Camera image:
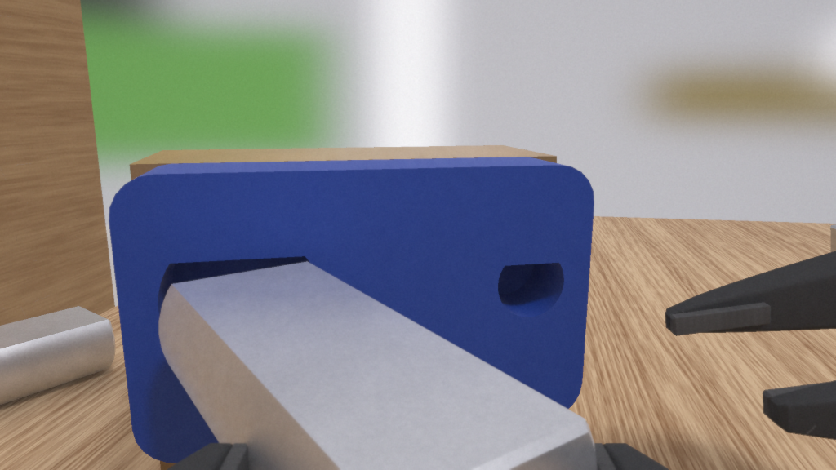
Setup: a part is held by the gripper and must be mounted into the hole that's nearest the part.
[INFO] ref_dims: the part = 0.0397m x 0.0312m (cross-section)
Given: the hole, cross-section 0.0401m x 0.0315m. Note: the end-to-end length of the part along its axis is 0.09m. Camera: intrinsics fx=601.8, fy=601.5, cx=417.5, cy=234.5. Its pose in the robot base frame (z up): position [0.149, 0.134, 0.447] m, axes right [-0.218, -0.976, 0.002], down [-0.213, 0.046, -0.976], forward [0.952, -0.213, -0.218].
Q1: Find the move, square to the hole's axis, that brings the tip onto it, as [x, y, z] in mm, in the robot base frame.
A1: [0.0, 1.2, 0.2]
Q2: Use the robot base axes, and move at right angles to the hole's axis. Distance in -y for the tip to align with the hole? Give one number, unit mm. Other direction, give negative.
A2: -1.2
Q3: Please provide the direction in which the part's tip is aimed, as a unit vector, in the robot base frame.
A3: [0.92, 0.38, 0.03]
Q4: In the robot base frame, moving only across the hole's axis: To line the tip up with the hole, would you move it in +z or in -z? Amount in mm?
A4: +z, 0.2 mm
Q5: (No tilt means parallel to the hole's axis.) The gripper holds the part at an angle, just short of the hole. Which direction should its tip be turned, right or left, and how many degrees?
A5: Right, 22 degrees
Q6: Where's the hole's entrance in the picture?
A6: (241, 303)
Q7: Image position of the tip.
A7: (244, 315)
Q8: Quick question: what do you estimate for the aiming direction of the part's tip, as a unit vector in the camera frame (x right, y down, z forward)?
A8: [-0.57, -0.21, 0.79]
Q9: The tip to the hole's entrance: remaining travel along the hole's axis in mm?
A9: 8.8 mm
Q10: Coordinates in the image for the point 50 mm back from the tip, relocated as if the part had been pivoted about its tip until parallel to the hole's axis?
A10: (227, 419)
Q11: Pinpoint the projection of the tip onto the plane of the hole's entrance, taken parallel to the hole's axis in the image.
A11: (246, 303)
